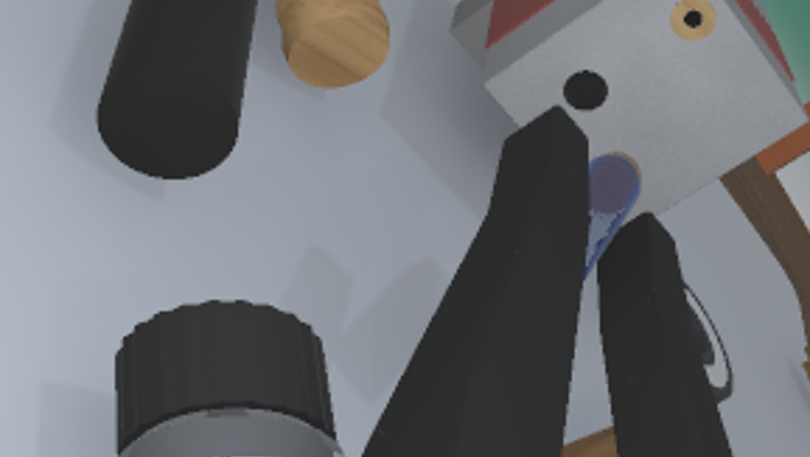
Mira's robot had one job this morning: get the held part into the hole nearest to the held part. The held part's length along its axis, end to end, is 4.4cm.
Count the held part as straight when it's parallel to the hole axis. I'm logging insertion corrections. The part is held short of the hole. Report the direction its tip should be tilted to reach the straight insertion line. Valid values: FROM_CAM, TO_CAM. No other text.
TO_CAM

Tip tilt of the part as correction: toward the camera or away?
As correction, the tip should be tilted 14° toward the camera.

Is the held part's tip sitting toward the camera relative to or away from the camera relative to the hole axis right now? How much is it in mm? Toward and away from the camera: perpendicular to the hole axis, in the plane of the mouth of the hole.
away, 1 mm

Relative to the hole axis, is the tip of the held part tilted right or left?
right

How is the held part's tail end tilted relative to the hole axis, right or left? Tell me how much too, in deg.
left, 14°

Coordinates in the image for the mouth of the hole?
(585,91)

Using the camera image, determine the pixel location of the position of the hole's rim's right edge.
(608,89)

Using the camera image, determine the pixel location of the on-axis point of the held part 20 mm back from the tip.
(591,209)

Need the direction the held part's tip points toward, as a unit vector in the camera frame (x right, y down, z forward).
[0.25, -0.32, 0.91]

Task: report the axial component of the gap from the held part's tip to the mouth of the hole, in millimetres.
35 mm

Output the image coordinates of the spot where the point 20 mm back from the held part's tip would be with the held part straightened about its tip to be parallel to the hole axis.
(622,235)

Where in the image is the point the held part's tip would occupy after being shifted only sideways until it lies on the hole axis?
(588,173)

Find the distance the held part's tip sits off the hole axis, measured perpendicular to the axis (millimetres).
5 mm
